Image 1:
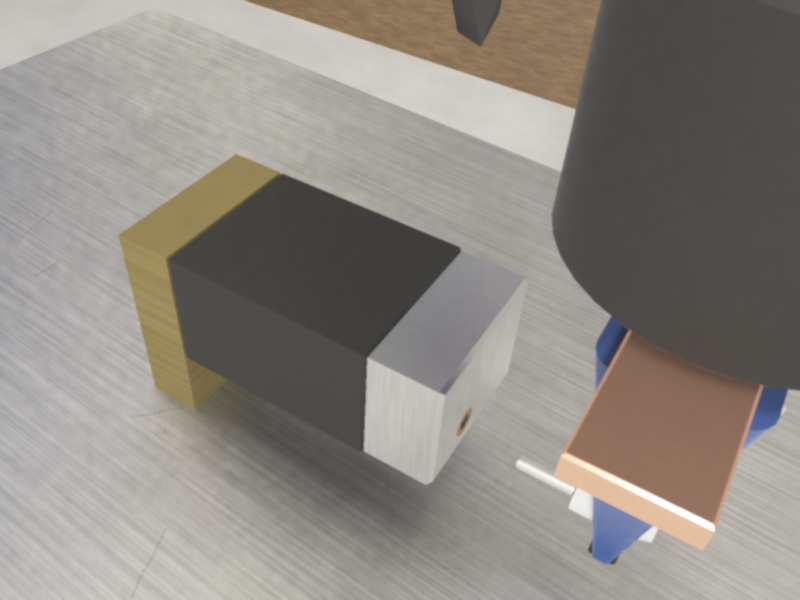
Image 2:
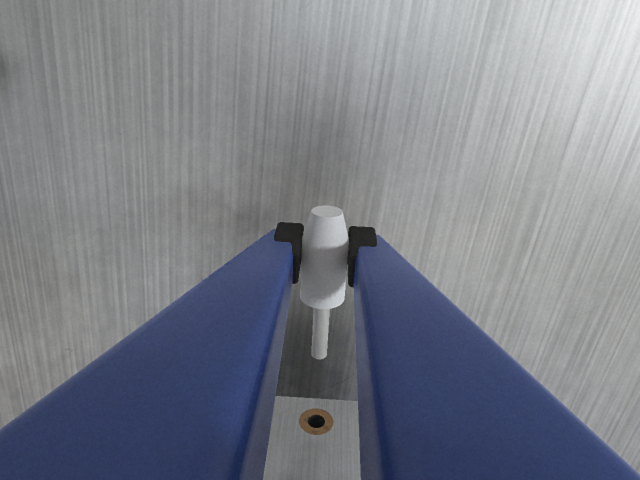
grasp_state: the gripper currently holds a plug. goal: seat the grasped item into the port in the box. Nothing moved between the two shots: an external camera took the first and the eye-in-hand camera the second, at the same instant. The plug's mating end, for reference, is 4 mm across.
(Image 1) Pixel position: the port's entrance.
(464, 422)
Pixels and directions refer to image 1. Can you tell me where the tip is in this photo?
(516, 460)
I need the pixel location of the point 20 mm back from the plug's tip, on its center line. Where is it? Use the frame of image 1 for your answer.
(583, 493)
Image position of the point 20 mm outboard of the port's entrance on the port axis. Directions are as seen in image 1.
(528, 454)
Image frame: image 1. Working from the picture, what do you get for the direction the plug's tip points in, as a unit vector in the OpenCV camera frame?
[-0.86, -0.39, 0.34]
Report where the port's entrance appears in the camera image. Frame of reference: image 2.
(316, 421)
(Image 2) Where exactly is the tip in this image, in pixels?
(319, 356)
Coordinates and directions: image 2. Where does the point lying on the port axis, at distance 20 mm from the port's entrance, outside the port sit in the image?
(320, 360)
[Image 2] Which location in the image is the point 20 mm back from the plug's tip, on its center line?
(322, 289)
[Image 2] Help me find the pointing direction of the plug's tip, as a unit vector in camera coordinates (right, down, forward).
[-0.05, 0.90, 0.42]
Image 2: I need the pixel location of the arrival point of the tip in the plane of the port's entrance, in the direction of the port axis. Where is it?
(315, 406)
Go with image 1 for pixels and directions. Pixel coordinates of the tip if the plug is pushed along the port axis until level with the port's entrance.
(462, 432)
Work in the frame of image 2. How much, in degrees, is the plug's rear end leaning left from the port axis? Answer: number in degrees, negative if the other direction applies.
0.3
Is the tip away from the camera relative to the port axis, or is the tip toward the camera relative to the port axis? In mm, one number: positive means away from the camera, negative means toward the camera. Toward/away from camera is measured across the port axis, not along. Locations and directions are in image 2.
5.3
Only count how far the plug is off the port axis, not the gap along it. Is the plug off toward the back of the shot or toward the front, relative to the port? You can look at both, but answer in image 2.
Toward the back
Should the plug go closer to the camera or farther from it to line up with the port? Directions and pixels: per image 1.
Closer
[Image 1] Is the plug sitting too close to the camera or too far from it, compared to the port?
Too far
